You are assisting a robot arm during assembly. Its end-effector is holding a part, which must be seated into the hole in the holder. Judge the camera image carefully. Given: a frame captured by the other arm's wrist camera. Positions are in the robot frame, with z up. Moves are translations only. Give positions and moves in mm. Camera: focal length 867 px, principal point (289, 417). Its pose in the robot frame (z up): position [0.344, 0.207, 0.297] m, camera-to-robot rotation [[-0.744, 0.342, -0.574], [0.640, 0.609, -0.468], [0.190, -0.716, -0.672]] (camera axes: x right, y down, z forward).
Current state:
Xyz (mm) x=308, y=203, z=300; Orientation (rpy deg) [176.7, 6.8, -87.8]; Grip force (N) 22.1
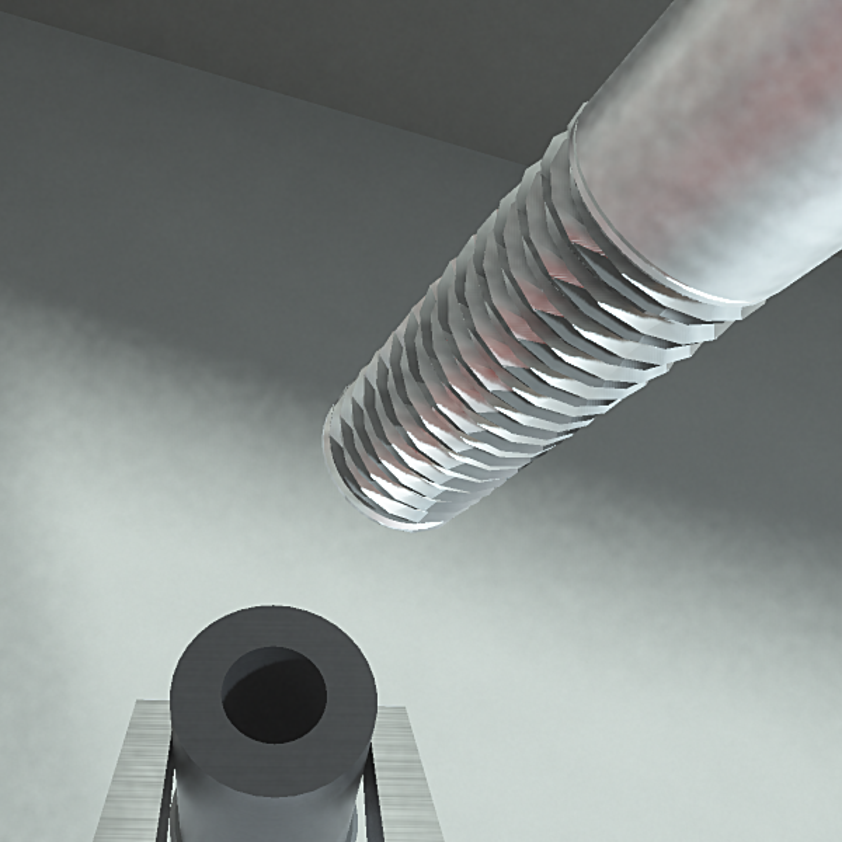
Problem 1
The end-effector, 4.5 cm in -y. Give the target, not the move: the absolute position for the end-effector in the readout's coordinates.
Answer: x=308, y=158, z=300
